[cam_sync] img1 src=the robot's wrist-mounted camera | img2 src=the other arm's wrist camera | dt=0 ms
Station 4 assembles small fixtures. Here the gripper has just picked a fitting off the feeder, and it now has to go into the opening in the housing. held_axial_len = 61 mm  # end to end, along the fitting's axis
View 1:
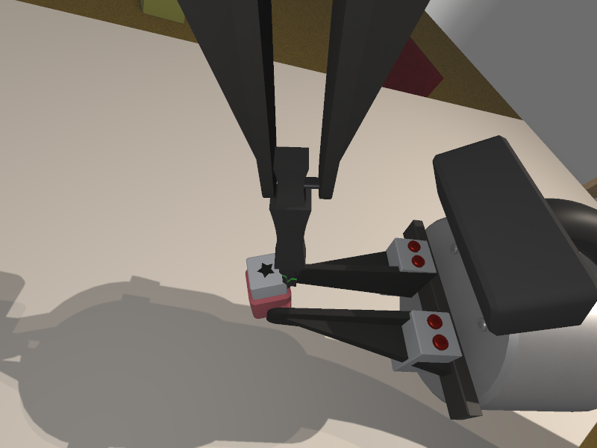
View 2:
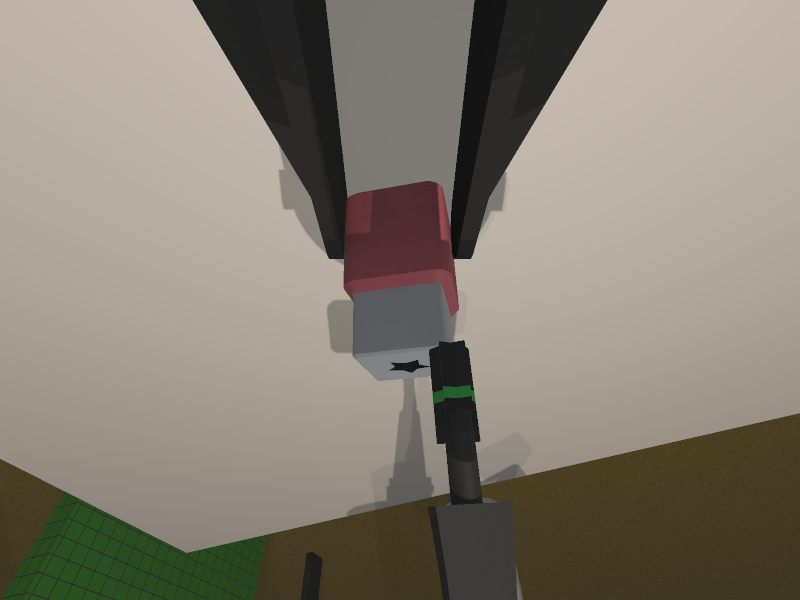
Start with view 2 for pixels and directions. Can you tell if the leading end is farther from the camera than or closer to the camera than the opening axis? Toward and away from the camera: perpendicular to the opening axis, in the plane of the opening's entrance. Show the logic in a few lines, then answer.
View 2: leading end at (449, 346), opening at (407, 366)
View 1: leading end at (290, 282), opening at (266, 269)
Let g be the gap along the axis, d the offset away from view 2's camera, and s the offset to the right in view 2
s ≈ 5.9 mm
In view 2 it looks -2.4 mm out along the axis: 0.96 g + 0.29 d - 0.01 s = -2.4
In view 1 it looks 7.9 mm across the axis (right is positive): -1.0 d - 0.09 s = 7.9
Solving: g = 0.1 mm, d = -8.4 mm
So: closer
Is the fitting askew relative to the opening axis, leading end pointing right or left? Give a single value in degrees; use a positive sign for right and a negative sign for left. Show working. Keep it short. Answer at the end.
Leading end at (449, 346)
20 mm back along its center line: (468, 520)
If it were straight, that would be at (465, 520)
The difference has a component of 3.2 px right
At about 9.24 px/mm, that's 3.2 / 9.24 = 0.3 mm
Its tail end leans asin(0.3 / 20) = 1° that way, so its leading end points left
So: -1
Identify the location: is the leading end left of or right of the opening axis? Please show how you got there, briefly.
Leading end at (449, 346), opening at (407, 366)
Gap along the axis ≈ 0.2 mm
Pushed straight in, it lands at (449, 345)
Its miss has a component of 42.6 px right
Scale that way ≈ 7.21 px/mm
Offset = 42.6 / 7.21 = 5.9 mm
So: right
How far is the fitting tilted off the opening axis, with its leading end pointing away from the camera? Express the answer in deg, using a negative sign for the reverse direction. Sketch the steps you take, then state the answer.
If it were straight, the fitting would be seen about 71° from end-on
It's seen about 71° from end-on
Its tail end leans 71 - 71 = 0°
So: 0
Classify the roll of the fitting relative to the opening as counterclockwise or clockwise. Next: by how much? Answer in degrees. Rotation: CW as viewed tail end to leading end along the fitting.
clockwise, 13°
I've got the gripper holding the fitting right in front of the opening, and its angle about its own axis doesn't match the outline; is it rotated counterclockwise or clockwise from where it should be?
It's rotated 13° clockwise from where it should be.
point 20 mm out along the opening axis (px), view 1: (262, 240)
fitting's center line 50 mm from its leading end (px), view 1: (290, 192)
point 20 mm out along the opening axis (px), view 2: (414, 518)
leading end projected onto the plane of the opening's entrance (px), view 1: (290, 282)
